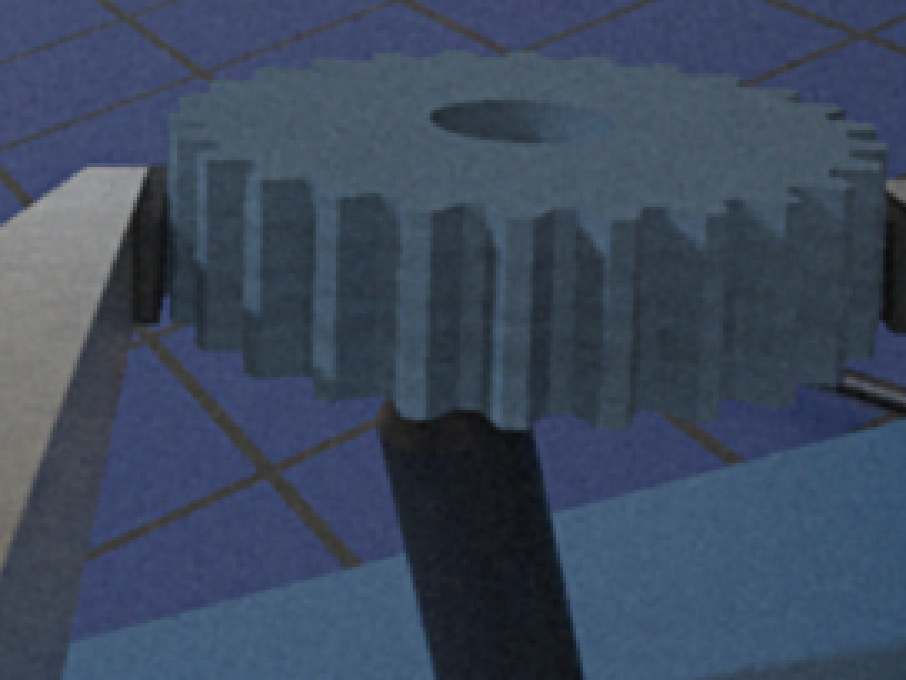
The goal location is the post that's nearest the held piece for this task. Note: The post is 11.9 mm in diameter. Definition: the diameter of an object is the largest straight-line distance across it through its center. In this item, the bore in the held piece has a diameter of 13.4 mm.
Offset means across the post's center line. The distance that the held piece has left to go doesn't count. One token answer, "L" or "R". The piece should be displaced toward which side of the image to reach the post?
L
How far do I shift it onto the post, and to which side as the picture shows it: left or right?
7 mm to the left
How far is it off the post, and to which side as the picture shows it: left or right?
7 mm to the right
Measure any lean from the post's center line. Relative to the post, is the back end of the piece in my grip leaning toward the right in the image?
Yes
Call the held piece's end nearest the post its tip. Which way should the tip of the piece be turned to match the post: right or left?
Right
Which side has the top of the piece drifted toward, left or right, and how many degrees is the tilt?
Right, 13°
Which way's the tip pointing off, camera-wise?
Toward the camera.
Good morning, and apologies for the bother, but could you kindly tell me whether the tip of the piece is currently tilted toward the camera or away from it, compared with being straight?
Toward
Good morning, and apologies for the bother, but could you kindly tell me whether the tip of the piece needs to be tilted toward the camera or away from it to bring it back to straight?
Away
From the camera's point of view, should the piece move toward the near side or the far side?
Toward the far side.
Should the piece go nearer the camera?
No
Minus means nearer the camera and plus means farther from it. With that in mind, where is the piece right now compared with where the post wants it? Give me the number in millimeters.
-7 mm
